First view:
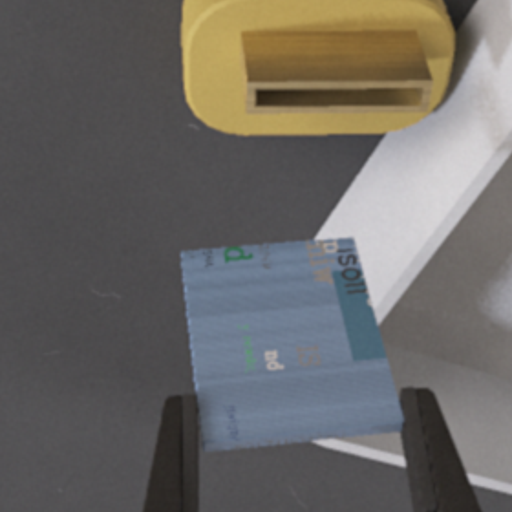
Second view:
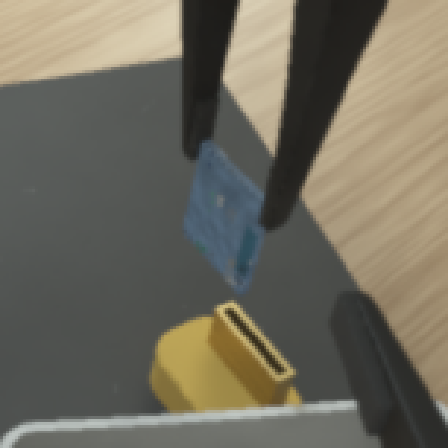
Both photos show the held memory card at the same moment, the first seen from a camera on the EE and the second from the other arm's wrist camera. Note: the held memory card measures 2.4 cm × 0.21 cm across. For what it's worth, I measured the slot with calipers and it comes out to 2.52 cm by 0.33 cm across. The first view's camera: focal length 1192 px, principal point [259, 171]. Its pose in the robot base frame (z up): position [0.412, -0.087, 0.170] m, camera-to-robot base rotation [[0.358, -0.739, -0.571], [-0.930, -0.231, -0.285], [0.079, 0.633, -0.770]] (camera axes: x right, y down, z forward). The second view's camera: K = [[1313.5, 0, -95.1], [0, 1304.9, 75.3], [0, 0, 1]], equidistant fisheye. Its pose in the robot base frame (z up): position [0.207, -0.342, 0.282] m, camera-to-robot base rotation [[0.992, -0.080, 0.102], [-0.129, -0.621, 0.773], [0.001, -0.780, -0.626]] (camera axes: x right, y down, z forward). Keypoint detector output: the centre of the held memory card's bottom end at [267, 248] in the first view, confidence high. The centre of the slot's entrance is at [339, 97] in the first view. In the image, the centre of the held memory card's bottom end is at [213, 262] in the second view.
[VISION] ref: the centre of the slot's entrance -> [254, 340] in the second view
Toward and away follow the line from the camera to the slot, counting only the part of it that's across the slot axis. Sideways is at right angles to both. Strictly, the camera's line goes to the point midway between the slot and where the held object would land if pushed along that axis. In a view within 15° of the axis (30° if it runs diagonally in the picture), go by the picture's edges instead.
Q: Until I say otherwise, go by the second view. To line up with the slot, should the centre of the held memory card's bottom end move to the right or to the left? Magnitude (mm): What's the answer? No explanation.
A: right, 15.2 mm
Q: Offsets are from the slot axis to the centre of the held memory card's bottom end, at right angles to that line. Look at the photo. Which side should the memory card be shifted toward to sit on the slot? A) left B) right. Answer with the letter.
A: B
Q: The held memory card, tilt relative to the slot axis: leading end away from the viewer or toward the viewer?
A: away
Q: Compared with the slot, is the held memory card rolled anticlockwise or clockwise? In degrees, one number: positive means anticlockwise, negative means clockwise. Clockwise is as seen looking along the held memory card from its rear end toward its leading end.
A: 2
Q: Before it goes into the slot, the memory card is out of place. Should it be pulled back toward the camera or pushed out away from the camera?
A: Pulled back
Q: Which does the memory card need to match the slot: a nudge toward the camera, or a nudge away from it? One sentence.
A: It needs a nudge toward the camera.
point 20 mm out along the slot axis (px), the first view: [358, 183]
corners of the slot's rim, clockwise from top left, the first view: [255, 89], [423, 87], [420, 105], [254, 107]
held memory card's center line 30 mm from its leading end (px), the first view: [301, 423]
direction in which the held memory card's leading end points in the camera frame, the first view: [-0.13, -0.65, 0.75]
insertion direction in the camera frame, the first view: [-0.08, -0.63, 0.77]
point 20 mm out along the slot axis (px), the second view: [270, 288]
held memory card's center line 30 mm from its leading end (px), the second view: [236, 178]
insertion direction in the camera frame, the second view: [0.00, 0.78, 0.63]
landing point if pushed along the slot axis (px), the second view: [199, 321]
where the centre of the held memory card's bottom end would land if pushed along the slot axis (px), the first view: [255, 147]
